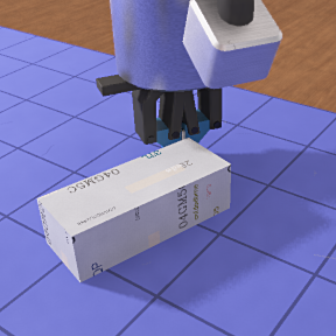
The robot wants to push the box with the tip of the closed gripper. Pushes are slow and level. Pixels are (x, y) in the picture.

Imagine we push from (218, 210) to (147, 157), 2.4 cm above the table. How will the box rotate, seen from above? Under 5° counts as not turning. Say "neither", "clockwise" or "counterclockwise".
counterclockwise
